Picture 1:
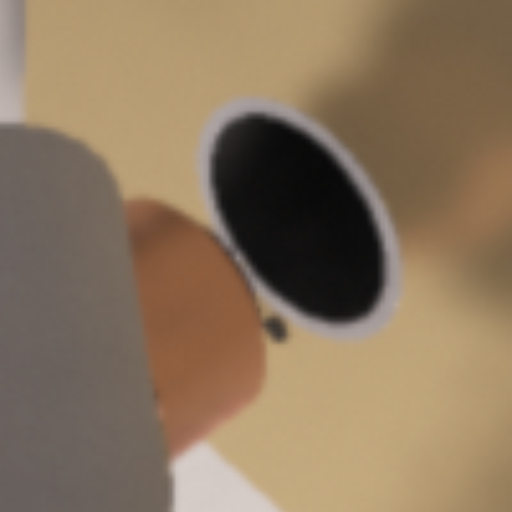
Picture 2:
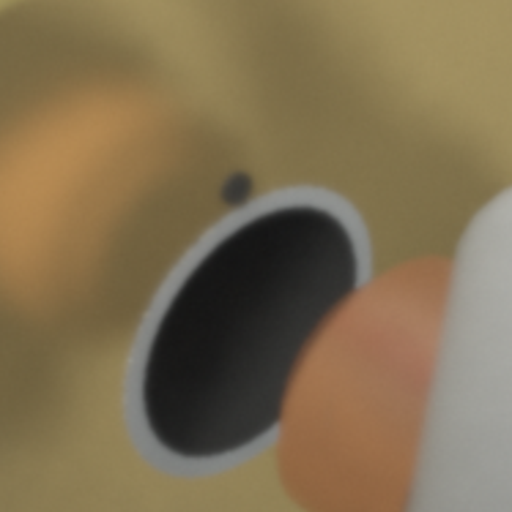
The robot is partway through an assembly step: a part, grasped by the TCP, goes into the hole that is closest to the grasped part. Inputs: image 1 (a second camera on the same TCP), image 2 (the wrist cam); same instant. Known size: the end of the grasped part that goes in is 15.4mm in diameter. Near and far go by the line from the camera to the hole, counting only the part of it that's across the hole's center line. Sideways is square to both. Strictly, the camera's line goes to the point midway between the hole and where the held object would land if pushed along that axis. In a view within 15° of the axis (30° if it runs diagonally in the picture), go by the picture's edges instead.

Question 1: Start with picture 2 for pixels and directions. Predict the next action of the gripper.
Move the part 1.5 mm down in the image and 1.3 mm away from the camera. Then slide it straight in.
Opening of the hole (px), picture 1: (293, 218)
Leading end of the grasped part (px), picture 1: (202, 288)
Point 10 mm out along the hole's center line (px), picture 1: (196, 282)
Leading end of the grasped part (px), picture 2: (357, 364)
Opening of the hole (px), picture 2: (256, 330)
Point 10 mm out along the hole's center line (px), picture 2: (368, 405)
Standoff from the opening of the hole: 8.6 mm
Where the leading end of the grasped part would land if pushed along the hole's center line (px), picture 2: (259, 302)
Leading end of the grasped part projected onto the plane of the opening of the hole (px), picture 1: (284, 233)
